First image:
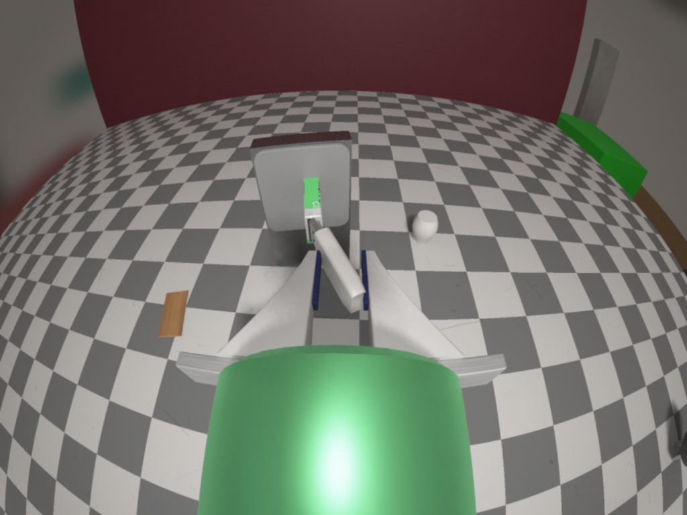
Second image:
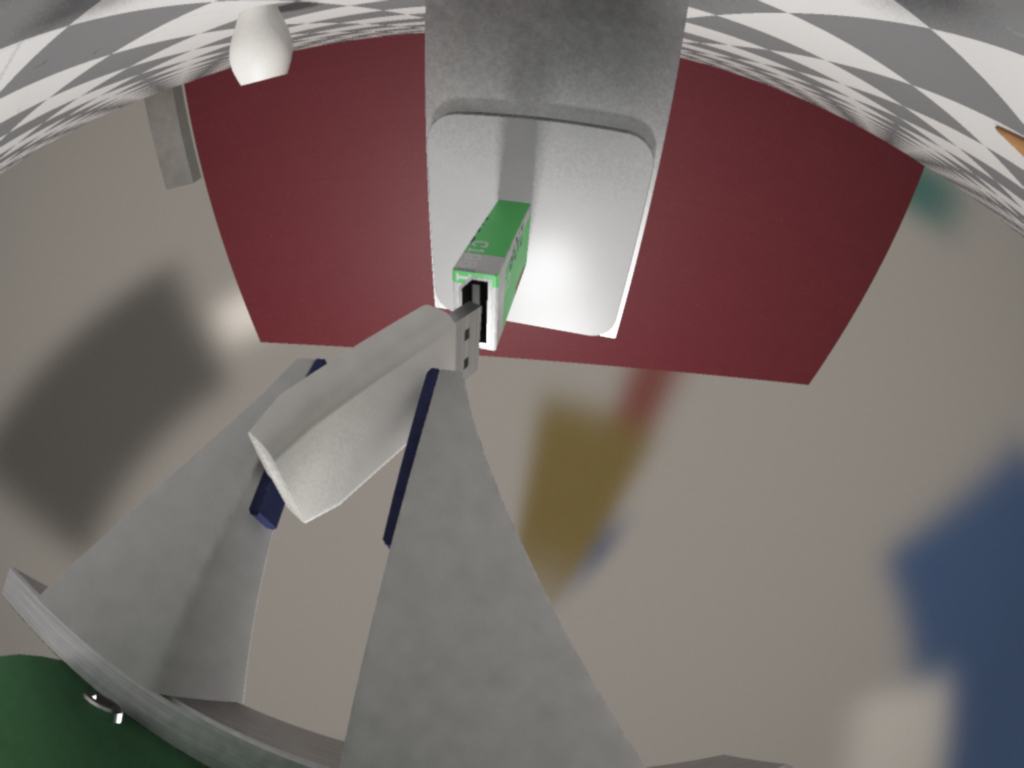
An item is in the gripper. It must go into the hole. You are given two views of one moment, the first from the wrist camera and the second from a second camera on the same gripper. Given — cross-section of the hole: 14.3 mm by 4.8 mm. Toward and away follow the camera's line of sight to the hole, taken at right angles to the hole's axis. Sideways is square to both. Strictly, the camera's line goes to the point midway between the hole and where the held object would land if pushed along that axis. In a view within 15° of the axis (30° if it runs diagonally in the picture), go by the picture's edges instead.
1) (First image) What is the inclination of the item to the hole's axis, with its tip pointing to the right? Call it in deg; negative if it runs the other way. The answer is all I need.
-21
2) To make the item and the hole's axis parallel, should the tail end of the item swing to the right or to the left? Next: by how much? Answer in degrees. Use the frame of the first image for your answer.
21° left
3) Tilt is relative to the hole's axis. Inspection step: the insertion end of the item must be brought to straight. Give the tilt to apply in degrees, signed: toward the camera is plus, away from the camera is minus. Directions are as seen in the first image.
-7°
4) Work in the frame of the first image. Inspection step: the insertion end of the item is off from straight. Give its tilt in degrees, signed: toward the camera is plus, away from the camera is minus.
7°
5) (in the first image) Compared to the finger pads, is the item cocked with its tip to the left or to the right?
Left
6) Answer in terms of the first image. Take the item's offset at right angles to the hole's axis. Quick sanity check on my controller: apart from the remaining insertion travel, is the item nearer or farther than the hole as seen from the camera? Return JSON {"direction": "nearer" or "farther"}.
{"direction": "nearer"}
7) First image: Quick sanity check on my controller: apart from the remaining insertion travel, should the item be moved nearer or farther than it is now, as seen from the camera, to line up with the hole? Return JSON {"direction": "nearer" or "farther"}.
{"direction": "farther"}
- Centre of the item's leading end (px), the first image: (314, 228)
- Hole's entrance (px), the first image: (314, 230)
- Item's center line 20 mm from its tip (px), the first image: (332, 260)
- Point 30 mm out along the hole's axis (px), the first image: (317, 279)
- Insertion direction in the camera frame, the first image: [-0.12, -0.74, 0.66]
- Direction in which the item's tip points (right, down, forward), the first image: [-0.46, -0.74, 0.49]
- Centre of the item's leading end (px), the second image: (470, 334)
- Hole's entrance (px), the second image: (474, 312)
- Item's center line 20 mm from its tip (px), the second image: (394, 390)
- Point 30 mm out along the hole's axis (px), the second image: (416, 442)
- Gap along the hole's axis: 2.4 mm
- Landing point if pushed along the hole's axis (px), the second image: (474, 326)
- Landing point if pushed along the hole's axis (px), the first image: (314, 225)
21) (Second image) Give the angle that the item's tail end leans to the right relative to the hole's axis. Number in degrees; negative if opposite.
-22
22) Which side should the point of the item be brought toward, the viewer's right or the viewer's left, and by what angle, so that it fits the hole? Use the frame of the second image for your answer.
The viewer's left, 22°
